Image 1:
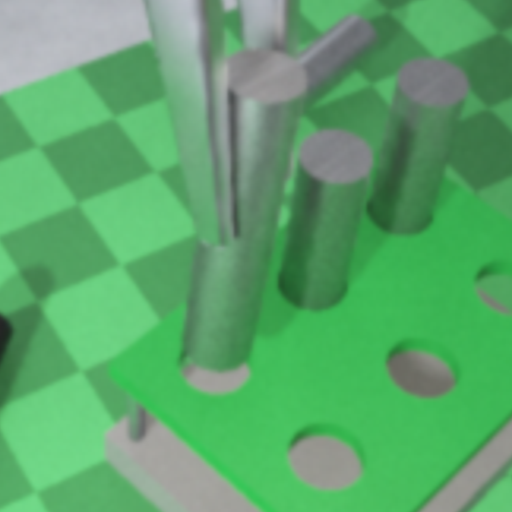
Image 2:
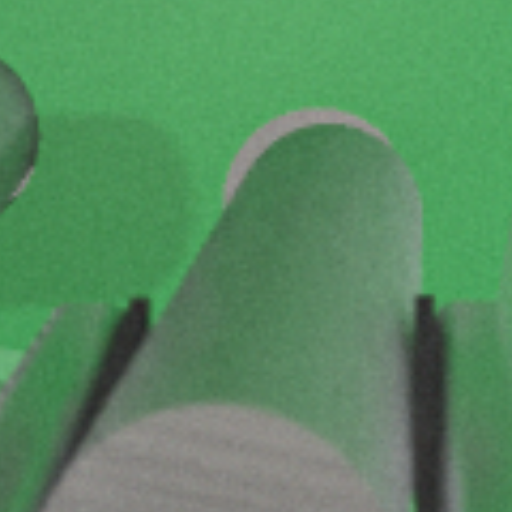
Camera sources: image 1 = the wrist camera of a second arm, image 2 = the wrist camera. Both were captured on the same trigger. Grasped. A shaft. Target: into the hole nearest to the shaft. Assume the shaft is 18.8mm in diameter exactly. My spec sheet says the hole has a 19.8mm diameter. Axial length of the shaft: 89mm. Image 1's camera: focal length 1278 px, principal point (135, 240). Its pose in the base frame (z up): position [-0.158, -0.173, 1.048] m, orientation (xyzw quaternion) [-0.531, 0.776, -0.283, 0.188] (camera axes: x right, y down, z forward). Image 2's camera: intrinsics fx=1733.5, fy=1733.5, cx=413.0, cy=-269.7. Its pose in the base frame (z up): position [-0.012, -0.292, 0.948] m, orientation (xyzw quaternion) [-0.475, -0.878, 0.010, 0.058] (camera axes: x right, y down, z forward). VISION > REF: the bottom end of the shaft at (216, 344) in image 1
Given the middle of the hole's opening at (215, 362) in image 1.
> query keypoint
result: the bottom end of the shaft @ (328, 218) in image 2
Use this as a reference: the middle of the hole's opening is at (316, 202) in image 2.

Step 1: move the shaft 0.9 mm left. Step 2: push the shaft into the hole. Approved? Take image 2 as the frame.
No. Tilt the shaft's rear end 6 degrees right, pivoting on its tip. Then make that move, and push it straight in.
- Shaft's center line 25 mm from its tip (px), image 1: (228, 279)
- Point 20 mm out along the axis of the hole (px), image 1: (219, 318)
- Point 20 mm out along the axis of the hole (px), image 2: (324, 244)
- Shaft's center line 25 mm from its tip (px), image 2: (310, 279)
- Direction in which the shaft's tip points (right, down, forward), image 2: [0.01, 0.07, 1.00]
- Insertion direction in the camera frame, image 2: [-0.09, 0.07, 0.99]
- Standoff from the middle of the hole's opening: 9.9 mm
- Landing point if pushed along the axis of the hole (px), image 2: (324, 199)
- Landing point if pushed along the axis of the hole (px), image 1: (214, 365)
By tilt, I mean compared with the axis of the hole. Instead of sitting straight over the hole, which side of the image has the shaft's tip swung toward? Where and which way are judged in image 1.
Left
